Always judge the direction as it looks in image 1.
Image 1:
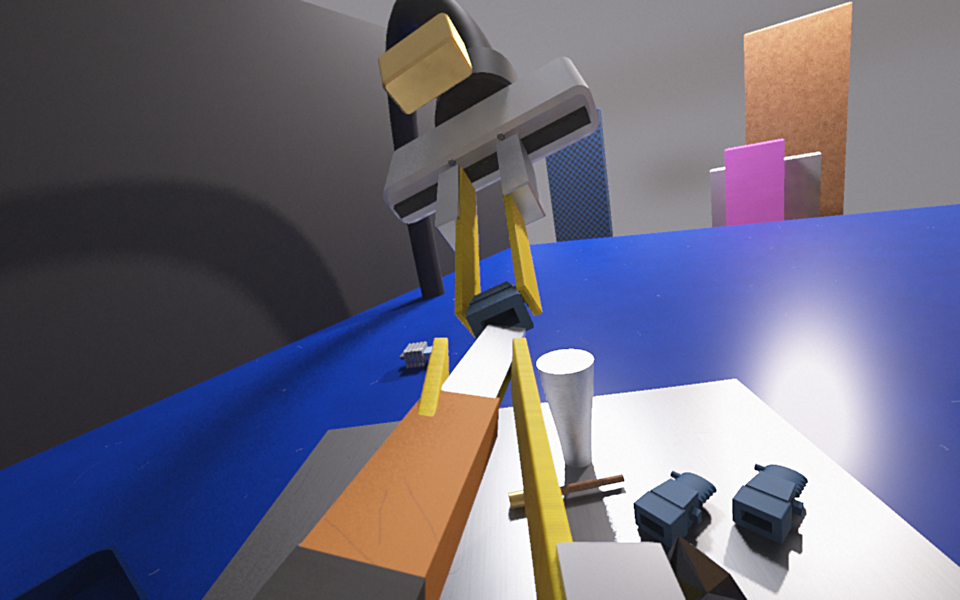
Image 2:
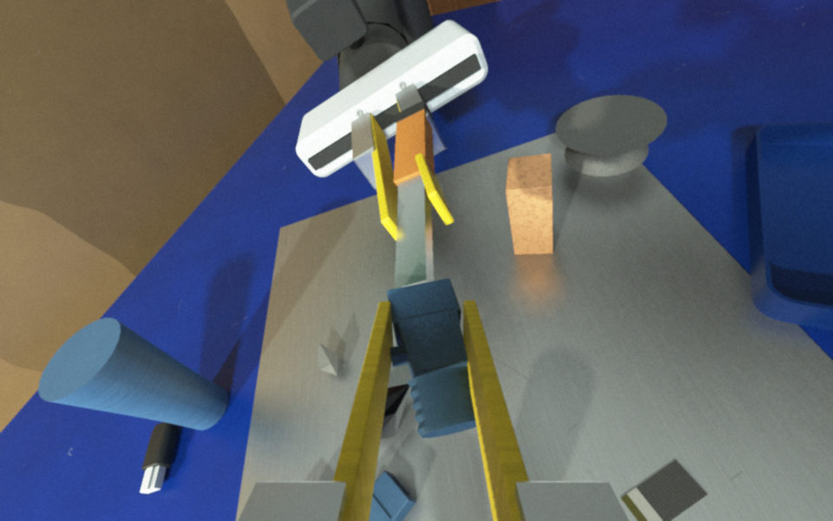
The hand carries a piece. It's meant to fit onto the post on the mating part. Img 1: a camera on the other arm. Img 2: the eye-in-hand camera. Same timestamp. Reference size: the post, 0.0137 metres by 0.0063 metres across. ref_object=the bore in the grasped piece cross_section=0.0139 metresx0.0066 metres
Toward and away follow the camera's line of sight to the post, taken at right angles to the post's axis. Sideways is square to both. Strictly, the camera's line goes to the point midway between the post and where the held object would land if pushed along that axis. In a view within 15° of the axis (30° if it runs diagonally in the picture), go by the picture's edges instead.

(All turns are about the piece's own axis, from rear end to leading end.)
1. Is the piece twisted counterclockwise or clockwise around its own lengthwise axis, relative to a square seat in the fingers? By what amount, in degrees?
Clockwise, 1 deg
